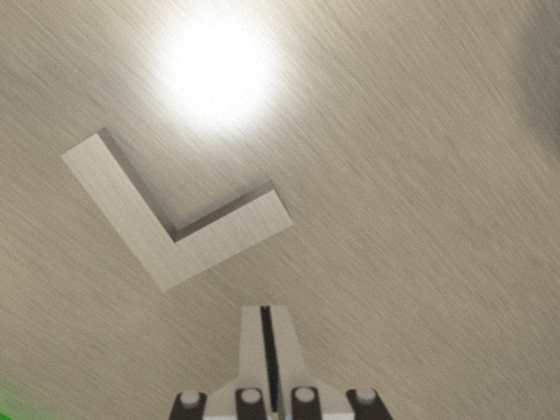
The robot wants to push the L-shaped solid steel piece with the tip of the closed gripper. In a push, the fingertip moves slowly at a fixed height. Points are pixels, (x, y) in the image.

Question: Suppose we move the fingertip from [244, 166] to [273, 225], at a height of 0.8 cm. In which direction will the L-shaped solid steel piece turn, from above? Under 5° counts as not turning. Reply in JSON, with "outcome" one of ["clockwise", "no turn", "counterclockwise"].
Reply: {"outcome": "clockwise"}
